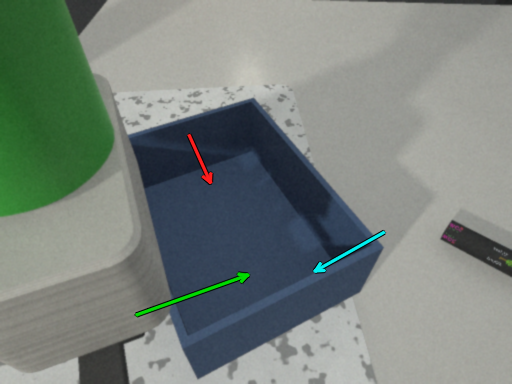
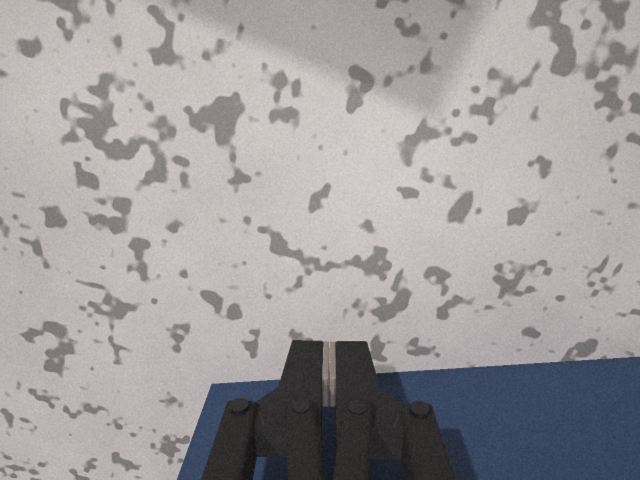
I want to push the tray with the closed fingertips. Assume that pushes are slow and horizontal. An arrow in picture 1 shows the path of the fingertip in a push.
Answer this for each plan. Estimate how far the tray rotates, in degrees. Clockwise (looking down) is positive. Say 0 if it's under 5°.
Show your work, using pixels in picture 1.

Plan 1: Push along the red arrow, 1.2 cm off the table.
Center of mass: [231, 221]
Path: [189, 135] to [210, 182]
Looking along the push, its line passes 0.1 cm right of the center of mass.
That leaves almost no lever to turn it.
Answer: 0
